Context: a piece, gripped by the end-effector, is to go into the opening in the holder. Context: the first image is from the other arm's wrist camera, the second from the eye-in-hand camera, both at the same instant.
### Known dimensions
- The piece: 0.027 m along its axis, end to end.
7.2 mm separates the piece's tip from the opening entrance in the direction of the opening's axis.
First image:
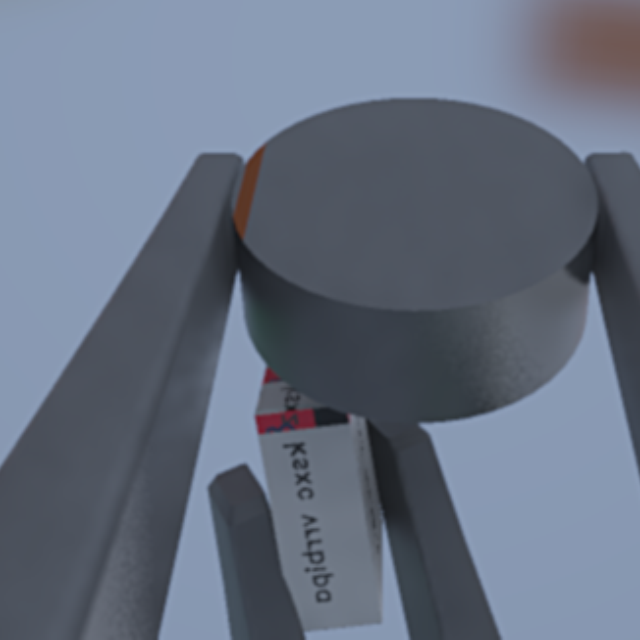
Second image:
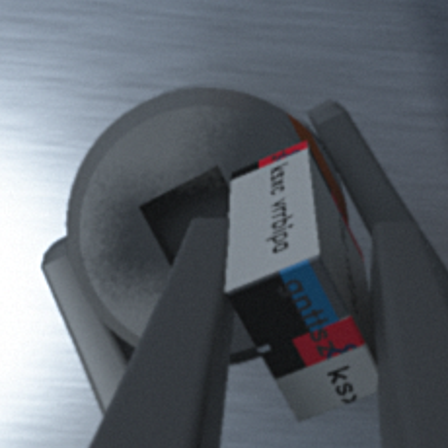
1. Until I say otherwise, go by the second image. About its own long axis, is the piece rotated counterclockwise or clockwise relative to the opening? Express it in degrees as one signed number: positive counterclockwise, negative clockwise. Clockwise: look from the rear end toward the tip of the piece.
-2

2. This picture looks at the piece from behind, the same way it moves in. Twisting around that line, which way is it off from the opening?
Clockwise.

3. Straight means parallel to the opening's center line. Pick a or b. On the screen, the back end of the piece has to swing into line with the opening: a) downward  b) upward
b

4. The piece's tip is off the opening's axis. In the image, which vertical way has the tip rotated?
Up

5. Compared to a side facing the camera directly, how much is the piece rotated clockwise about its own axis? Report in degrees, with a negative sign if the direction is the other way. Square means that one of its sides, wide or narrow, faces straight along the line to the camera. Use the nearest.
-20

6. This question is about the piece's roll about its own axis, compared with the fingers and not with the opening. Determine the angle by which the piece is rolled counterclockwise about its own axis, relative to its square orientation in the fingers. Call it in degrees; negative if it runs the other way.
25

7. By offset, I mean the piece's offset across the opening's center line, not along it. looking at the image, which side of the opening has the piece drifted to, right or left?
right

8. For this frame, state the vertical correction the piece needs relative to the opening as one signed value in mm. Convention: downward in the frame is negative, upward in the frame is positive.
-6.0 mm

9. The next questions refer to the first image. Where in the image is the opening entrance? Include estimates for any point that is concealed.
(417, 321)

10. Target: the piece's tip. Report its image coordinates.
(306, 367)

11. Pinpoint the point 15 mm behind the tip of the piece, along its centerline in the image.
(326, 485)

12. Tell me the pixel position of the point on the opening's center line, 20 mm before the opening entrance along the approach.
(418, 450)

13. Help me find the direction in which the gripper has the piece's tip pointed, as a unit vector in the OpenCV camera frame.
[-0.14, -0.97, -0.19]

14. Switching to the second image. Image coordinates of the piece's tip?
(298, 212)

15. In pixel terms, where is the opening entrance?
(211, 249)

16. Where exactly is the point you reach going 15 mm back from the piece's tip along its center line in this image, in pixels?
(303, 277)

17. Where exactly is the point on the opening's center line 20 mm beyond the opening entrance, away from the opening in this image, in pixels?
(200, 287)

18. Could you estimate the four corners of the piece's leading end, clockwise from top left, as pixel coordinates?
(231, 171), (306, 139), (362, 252), (290, 281)

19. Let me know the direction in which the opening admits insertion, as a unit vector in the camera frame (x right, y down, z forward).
[0.00, -0.08, 1.00]

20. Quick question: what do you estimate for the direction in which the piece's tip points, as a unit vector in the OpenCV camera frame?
[-0.01, -0.38, 0.92]

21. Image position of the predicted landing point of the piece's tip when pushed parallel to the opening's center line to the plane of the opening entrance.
(296, 203)

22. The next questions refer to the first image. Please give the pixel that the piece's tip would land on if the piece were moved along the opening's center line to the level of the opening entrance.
(302, 318)
